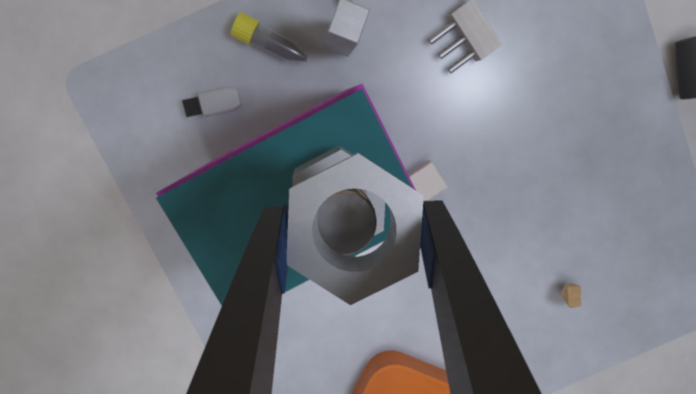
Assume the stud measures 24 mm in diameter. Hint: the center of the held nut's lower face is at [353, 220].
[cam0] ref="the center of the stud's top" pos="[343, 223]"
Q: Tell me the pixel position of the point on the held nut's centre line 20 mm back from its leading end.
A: [354, 230]

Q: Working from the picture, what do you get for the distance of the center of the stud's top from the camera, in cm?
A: 17.0 cm

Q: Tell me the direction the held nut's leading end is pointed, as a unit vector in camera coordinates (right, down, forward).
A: [0.01, -0.08, 1.00]

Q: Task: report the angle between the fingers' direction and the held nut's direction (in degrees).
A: 30.9°

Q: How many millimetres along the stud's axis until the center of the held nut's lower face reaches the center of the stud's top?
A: Unclear from nearly end-on: about 3 to 21 mm. A look from the side would help.

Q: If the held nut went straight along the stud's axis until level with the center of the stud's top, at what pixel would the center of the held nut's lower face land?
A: [352, 215]

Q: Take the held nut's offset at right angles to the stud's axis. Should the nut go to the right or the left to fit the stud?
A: It should go to the left.

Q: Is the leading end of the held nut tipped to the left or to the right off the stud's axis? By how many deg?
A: Right, 4.2°

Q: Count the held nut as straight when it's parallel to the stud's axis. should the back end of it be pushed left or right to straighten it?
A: right

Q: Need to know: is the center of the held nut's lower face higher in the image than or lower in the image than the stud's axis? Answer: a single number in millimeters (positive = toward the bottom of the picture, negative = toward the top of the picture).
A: -2.9

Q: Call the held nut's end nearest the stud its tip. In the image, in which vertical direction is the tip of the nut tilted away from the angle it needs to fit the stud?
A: Down

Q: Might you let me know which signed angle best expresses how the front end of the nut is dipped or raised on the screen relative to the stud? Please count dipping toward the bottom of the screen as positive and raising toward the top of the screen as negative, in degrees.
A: +5.2°
